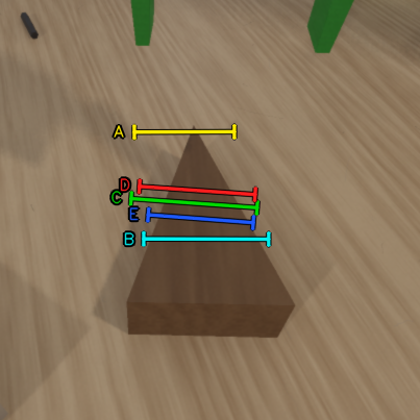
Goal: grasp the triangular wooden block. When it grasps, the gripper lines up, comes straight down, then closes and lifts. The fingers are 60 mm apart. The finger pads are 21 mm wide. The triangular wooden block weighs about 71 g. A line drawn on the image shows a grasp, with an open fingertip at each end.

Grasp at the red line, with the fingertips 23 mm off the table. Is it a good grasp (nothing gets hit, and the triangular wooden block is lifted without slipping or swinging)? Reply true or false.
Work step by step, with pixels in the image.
Open fingertips: [139, 186] and [255, 194]
Way in: clear.
The fingers overlap it by 7 mm from their tips.
Width at the pads: 32 mm
Once gripped, the pads press on it about 15° from head-on.
Weight: about 71 g
Center of mass: [200, 248], 31 mm horizontally from the middle of where it's gripped
The pads can hold that.
Answer: true
